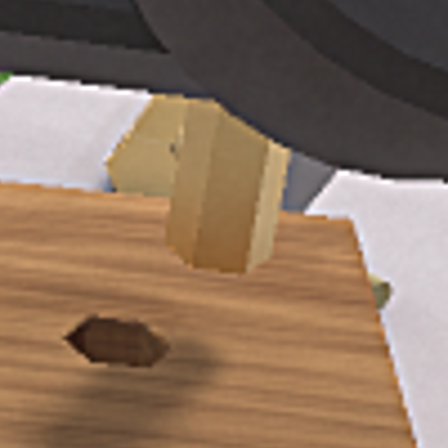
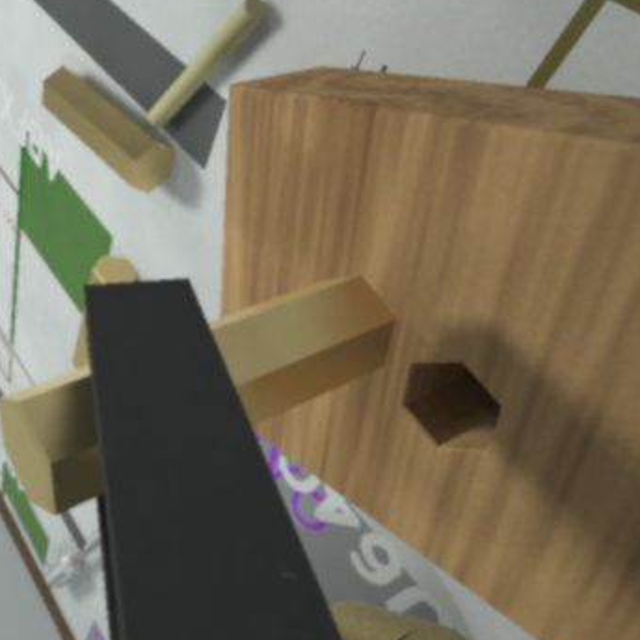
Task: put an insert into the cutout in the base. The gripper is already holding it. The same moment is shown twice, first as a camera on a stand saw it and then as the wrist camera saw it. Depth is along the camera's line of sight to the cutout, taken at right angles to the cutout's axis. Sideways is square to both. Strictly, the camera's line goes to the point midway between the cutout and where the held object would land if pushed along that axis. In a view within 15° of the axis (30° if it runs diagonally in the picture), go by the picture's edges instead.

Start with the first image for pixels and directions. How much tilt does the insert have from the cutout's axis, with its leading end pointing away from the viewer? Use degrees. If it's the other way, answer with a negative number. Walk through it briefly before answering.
Leading end at (216, 253)
20 mm back along its center line: (237, 136)
If it were straight, that would be at (236, 136)
The difference has a component of 0.2 px away from the viewer
At about 2.46 px/mm, that's 0.2 / 2.46 = 0.1 mm
Its back end leans asin(0.1 / 20) = 0° that way
Final answer: 0
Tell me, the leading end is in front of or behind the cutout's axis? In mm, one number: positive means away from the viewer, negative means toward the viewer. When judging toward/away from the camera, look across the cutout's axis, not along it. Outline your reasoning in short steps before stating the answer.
The first image: leading end at (216, 253), cutout at (117, 341)
The second image: leading end at (353, 321), cutout at (448, 406)
Let g be the gap along the axis, d the offset away from the first image's camera, and s the offset to the right in the first image
s ≈ 12.9 mm
In the first image it looks 16.1 mm out along the axis: 0.89 g + 0.45 d - 0.01 s = 16.1
In the second image it looks -18.0 mm across the axis (down is positive): -0.88 d - 0.47 s = -18.0
Solving: g = 11.4 mm, d = 13.6 mm
Final answer: +13.6
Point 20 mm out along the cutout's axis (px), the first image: (136, 225)
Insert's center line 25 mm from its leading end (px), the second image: (231, 371)
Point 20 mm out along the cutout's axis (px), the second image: (362, 452)
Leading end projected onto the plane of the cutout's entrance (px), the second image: (402, 301)
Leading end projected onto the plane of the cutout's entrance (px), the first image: (205, 317)
